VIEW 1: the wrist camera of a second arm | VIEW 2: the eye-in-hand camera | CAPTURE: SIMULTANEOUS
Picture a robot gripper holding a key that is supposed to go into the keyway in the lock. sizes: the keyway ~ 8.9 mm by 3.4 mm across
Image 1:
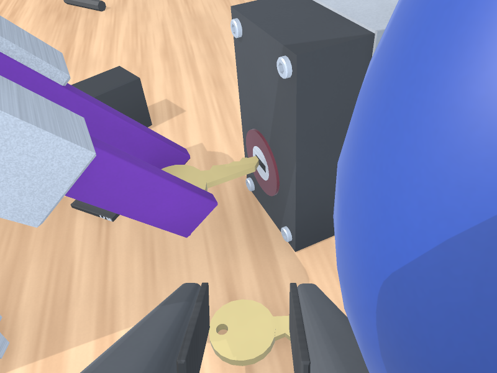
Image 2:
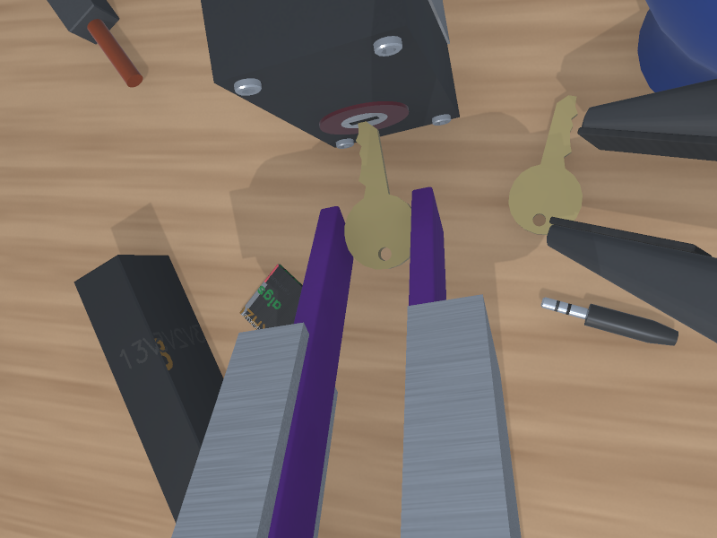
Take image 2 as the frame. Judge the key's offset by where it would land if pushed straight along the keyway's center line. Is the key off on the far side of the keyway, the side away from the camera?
No
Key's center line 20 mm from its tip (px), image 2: (374, 189)
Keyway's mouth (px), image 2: (364, 120)
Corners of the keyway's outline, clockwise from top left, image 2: (348, 123), (376, 115), (379, 118), (352, 125)
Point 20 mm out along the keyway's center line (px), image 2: (375, 185)
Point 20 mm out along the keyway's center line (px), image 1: (213, 179)
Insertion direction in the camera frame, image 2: [-0.16, -0.99, 0.03]
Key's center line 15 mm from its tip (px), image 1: (221, 172)
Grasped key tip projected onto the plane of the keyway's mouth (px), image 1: (260, 159)
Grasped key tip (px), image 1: (257, 160)
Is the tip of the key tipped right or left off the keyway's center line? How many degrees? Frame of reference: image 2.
0 deg
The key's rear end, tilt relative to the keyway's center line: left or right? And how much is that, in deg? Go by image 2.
0 deg
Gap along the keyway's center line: 1 mm
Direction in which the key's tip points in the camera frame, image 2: [-0.17, -0.98, 0.04]
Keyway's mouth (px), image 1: (260, 163)
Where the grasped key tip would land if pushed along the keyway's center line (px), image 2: (362, 119)
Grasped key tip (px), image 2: (363, 123)
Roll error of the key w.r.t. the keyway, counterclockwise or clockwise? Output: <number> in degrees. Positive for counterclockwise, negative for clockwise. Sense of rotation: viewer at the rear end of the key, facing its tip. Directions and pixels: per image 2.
-3
